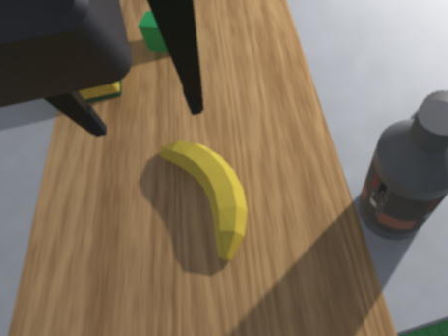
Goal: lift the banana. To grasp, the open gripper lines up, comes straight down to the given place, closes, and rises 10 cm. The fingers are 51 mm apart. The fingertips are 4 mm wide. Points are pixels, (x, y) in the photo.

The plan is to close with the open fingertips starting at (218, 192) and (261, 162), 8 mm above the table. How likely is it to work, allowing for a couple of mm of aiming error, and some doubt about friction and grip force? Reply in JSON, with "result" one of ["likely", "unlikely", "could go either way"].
{"result": "unlikely"}
